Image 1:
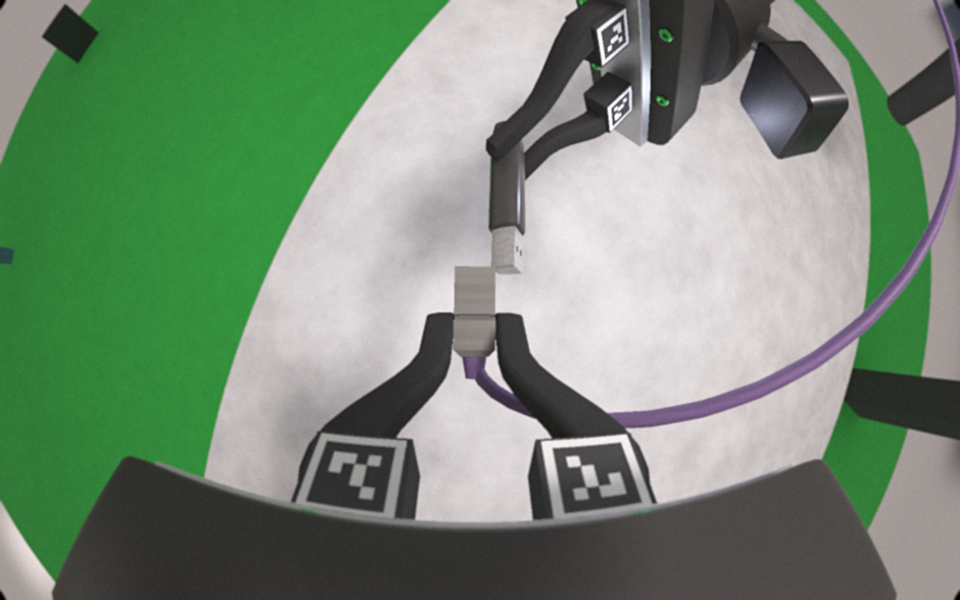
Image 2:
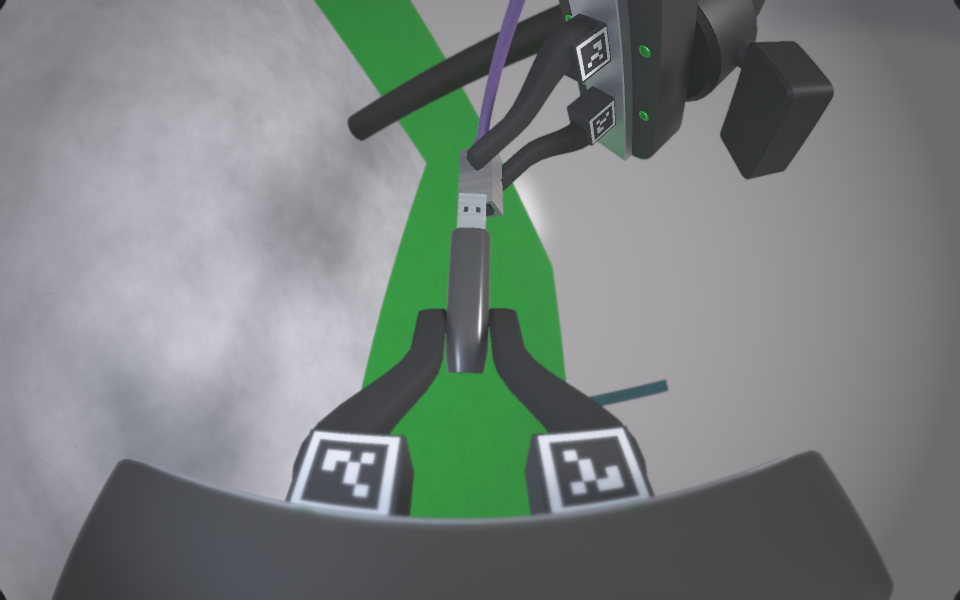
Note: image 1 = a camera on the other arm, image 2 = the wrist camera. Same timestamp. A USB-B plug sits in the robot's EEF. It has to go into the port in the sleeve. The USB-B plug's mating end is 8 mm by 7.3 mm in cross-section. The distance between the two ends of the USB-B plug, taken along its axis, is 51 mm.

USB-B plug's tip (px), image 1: (506, 270)
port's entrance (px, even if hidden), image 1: (474, 272)
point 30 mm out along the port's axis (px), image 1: (475, 180)
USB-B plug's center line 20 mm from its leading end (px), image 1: (507, 208)
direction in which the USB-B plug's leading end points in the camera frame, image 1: [-0.04, 0.98, -0.21]
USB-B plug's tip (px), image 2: (472, 199)
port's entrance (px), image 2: (480, 211)
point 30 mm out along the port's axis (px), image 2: (480, 300)
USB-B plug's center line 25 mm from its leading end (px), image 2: (469, 277)
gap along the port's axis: 0.3 mm
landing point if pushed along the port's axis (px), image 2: (472, 198)
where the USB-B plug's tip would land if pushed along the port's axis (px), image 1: (506, 271)

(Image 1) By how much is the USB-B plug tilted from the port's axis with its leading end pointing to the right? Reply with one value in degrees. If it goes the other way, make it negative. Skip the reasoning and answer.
-1.9

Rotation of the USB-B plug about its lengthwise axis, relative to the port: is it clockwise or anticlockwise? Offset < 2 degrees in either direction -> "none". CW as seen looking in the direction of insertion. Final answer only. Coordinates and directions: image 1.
clockwise

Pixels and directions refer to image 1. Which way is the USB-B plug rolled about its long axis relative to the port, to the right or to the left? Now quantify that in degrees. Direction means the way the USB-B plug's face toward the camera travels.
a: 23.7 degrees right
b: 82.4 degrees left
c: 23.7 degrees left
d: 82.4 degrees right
c

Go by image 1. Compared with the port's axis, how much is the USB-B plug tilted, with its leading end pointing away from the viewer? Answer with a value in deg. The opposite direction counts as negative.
-0.8
